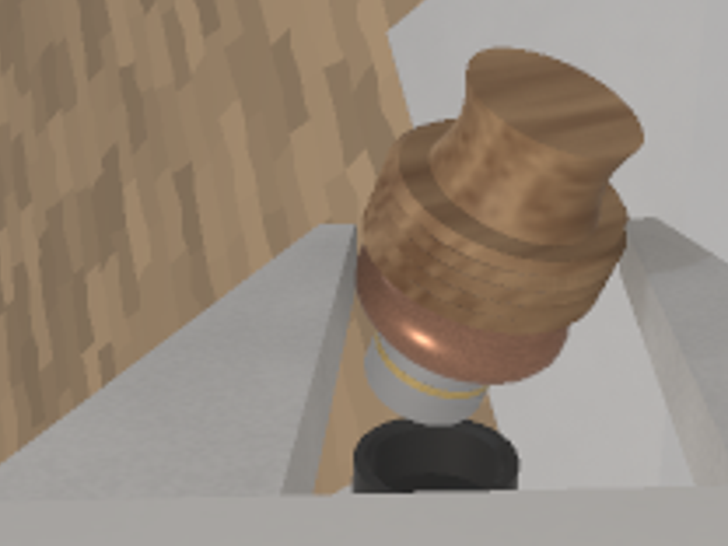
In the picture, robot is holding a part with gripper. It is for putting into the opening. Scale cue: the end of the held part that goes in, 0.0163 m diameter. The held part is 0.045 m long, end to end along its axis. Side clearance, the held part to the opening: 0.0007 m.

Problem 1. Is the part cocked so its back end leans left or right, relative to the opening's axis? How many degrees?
right, 17°

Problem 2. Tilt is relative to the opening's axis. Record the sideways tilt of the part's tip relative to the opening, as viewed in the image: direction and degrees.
Left, 17°

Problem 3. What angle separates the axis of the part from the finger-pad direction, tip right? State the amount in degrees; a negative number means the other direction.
-21

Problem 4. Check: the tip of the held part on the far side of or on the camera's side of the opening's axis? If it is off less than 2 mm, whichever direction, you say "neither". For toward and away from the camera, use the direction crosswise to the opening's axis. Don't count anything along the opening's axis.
neither

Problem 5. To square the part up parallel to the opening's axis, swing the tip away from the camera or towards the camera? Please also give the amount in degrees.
towards, 14°

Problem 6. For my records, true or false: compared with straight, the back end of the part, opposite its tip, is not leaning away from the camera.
True

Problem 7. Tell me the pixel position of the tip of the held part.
(421, 381)

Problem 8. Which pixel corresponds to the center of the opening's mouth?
(436, 457)

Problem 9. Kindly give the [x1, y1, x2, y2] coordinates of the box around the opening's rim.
[370, 423, 502, 494]

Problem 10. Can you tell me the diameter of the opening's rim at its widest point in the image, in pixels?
132 px

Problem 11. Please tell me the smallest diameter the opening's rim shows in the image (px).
71 px

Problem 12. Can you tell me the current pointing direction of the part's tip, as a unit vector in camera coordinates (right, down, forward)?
[-0.36, 0.76, 0.53]

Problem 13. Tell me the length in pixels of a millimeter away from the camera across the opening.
4.0

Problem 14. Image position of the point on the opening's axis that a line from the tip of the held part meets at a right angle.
(440, 384)

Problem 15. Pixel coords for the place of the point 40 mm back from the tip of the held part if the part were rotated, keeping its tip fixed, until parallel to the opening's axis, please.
(437, 84)

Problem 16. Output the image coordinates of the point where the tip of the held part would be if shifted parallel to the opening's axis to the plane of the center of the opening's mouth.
(418, 454)

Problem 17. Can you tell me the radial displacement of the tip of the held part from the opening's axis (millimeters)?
3 mm
